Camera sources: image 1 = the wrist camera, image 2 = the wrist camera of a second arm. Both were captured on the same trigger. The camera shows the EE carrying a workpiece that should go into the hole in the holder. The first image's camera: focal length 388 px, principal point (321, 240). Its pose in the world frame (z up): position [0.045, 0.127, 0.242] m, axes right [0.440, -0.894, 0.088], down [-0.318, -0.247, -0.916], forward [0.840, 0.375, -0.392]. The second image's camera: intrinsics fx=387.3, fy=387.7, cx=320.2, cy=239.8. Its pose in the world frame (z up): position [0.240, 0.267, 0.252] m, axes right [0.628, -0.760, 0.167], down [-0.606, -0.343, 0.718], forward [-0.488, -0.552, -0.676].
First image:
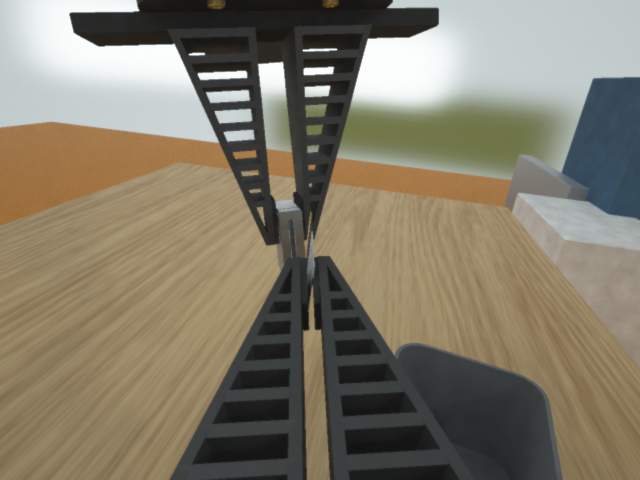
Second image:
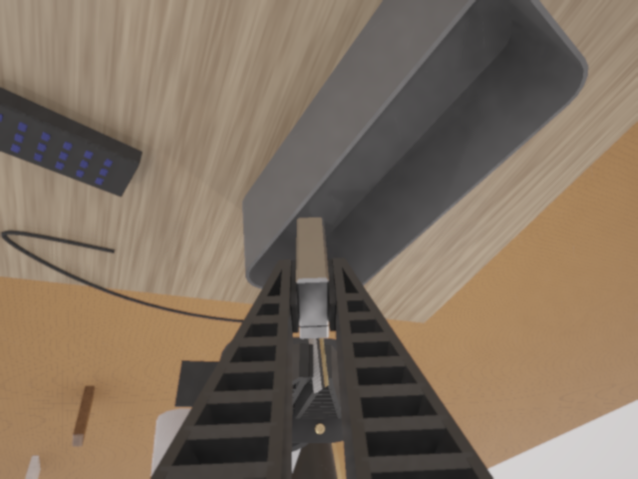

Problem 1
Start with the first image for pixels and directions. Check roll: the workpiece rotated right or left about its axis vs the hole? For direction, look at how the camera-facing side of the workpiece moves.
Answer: Right

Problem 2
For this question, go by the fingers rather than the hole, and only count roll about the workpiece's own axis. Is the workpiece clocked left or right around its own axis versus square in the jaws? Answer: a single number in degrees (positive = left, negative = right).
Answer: -7

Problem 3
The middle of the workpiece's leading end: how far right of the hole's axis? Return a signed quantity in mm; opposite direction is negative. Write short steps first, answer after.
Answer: Leading end at (308, 236), hole at (293, 248)
Gap along the axis ≈ 15.6 mm
Pushed straight in, it lands at (300, 226)
Its miss has a component of 6.7 px right
Scale that way ≈ 2.62 px/mm
Offset = 6.7 / 2.62 = 2.6 mm
=> +2.6

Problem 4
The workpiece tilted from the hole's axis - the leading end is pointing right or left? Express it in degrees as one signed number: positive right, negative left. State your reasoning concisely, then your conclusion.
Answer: Leading end at (308, 236)
20 mm back along its center line: (309, 279)
If it were straight, that would be at (321, 254)
The difference has a component of 10.1 px left
At about 3.33 px/mm, that's 10.1 / 3.33 = 3.0 mm
Its back end leans asin(3.0 / 20) = 9° that way, so its leading end points right
=> +9

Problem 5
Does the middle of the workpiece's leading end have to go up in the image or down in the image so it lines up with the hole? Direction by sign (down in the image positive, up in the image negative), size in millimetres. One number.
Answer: +8.6

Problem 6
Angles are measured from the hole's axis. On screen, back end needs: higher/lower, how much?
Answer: Higher, 25°

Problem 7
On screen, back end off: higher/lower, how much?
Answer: Lower, 25°
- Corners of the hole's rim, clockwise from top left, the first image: (288, 220), (293, 219), (298, 275), (294, 276)
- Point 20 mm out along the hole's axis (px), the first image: (303, 265)
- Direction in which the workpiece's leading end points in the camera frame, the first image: [-0.05, -0.65, 0.76]
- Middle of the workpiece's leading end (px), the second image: (324, 351)
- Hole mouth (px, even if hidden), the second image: (313, 301)
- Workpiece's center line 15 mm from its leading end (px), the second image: (316, 359)
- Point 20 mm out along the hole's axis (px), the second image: (314, 339)
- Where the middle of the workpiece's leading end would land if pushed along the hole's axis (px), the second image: (323, 321)
